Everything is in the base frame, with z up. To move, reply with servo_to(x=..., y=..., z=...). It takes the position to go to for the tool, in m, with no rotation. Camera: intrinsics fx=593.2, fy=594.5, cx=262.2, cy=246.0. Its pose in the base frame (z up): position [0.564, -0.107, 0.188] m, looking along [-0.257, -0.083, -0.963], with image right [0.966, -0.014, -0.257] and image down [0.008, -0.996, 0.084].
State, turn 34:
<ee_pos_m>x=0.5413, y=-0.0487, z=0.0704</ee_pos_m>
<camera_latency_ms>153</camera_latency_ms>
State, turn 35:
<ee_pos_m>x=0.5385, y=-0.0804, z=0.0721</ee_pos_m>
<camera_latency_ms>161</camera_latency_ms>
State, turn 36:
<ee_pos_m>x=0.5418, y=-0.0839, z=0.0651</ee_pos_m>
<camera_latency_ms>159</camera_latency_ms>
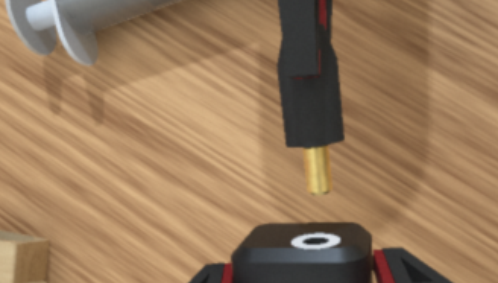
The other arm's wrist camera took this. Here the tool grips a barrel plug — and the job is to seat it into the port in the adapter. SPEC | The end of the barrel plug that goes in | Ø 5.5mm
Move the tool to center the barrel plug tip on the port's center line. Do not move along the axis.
servo_to(x=0.5408, y=-0.0847, z=0.0683)
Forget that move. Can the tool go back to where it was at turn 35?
servo_to(x=0.5385, y=-0.0804, z=0.0721)
